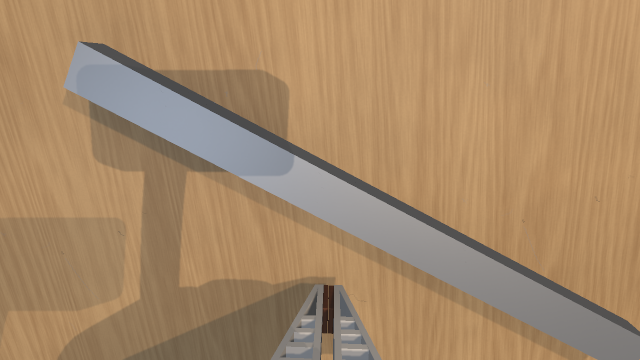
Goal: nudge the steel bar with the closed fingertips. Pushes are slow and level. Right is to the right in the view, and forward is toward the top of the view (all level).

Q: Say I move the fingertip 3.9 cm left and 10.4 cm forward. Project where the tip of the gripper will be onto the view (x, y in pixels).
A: (221, 39)

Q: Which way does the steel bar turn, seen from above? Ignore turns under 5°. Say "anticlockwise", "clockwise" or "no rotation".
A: clockwise
